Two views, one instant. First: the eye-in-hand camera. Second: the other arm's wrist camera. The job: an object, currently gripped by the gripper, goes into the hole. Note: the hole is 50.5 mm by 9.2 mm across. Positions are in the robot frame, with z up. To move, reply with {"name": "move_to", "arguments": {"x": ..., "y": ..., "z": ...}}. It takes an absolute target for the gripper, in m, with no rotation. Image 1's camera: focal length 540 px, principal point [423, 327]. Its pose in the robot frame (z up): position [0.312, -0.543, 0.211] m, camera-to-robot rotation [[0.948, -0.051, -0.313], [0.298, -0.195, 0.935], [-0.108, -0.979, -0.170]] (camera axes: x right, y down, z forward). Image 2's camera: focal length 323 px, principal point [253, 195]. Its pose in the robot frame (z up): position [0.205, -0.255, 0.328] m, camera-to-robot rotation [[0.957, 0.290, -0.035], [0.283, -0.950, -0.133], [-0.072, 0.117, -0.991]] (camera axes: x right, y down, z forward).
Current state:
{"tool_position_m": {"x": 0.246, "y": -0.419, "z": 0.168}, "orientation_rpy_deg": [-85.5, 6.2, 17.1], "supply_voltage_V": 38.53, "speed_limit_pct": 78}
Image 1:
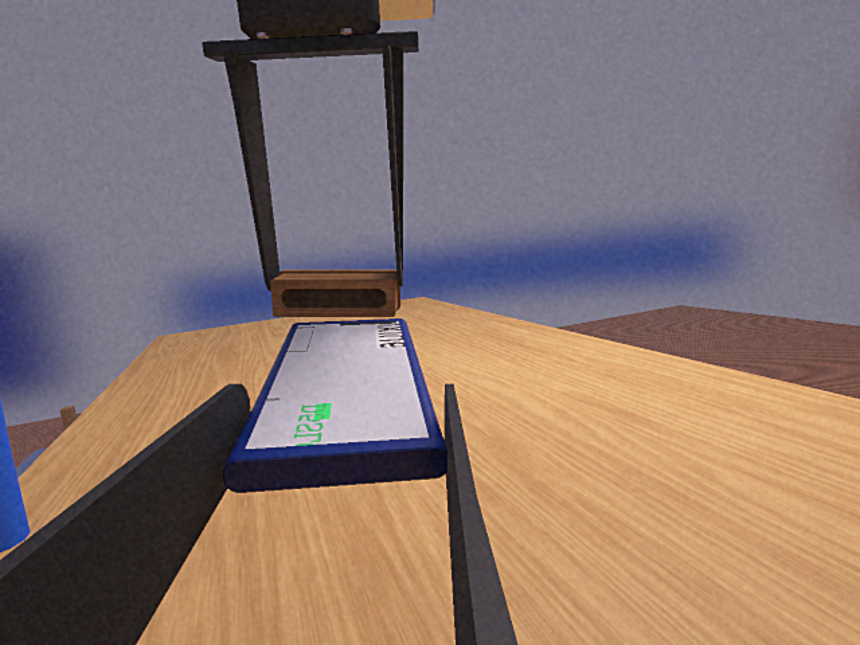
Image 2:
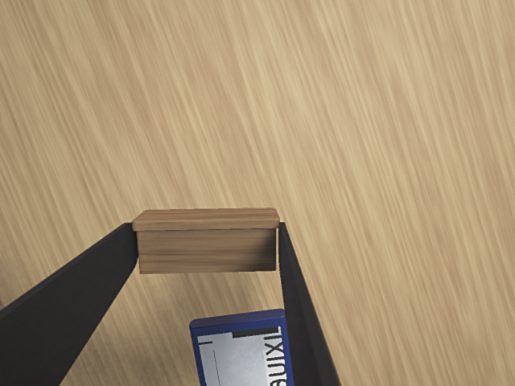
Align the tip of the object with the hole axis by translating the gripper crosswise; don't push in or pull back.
{"name": "move_to", "arguments": {"x": 0.236, "y": -0.423, "z": 0.176}}
